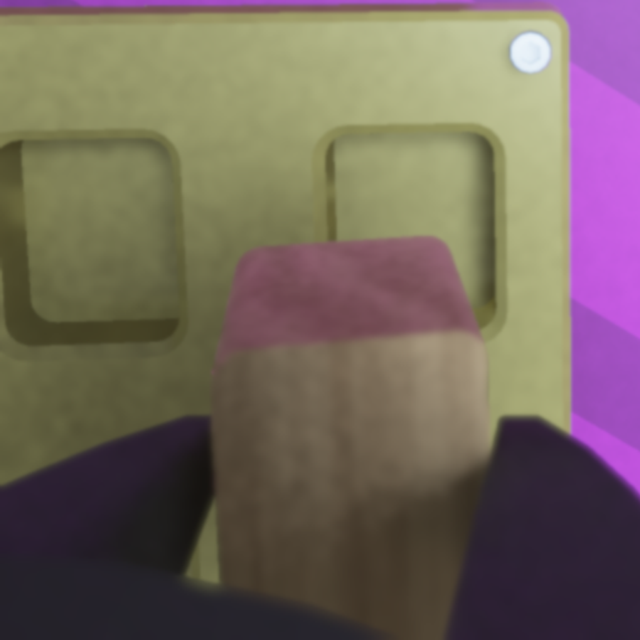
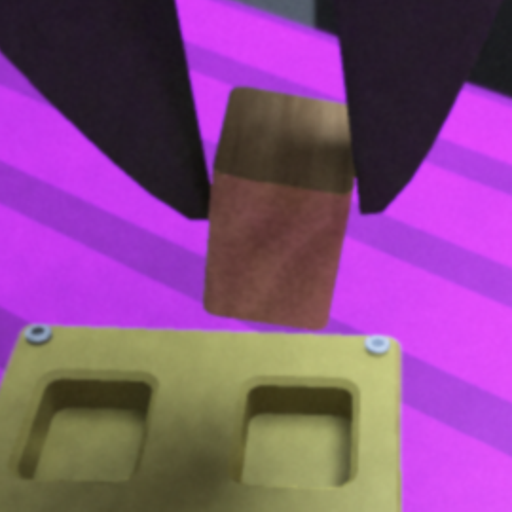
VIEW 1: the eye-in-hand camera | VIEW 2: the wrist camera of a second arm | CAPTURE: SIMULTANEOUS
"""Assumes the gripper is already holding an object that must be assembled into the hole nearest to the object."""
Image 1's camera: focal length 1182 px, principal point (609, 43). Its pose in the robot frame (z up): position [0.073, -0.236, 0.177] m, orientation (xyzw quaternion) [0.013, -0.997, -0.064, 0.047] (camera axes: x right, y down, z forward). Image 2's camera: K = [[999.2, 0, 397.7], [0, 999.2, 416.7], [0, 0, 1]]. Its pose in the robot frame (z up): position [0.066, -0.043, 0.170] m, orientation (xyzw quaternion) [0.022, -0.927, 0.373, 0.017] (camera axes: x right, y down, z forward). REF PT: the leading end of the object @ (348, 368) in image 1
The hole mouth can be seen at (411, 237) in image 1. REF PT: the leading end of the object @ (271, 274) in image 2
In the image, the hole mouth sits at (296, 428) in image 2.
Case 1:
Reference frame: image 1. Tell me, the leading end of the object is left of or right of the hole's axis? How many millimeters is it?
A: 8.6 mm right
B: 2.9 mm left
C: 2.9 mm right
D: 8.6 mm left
B
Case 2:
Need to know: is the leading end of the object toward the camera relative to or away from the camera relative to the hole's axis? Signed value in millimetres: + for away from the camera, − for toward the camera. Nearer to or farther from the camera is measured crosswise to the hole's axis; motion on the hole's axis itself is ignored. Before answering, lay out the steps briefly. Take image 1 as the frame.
Image 1: leading end at (348, 368), hole at (411, 237)
Image 2: leading end at (271, 274), hole at (296, 428)
Let g be the gap along the axis, d the offset away from image 1's camera, and s the offset to the right in image 1
s ≈ -2.9 mm
In image 1 it looks 14.5 mm out along the axis: 0.29 g + 0.96 d + 0.03 s = 14.5
In image 2 it looks 28.2 mm out along the axis: 0.68 g - 0.68 d - 0.27 s = 28.2
Solving: g = 42.6 mm, d = 2.3 mm
So: 2.3
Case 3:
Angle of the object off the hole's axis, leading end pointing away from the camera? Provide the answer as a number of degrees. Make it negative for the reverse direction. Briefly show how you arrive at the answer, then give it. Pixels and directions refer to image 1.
If it were straight, the object would be seen about 24° from end-on
It's seen about 22° from end-on
Its rear end leans 24 - 22 = 2° toward the camera, so its leading end points away from the camera
So: 2
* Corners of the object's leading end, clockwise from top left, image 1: (234, 247), (451, 233), (455, 480), (244, 504)
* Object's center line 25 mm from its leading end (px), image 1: (355, 483)
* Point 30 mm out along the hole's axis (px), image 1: (391, 313)
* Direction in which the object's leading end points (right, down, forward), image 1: [-0.24, -0.12, 0.96]
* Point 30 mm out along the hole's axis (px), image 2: (292, 321)
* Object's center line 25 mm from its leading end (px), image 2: (287, 154)
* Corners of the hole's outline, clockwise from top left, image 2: (247, 379), (353, 382), (349, 483), (233, 480)
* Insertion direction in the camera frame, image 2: [-0.05, 0.69, 0.72]
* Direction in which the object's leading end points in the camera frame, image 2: [-0.19, 0.68, 0.71]
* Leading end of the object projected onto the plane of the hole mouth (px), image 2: (280, 433)
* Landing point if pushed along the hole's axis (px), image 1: (386, 247)
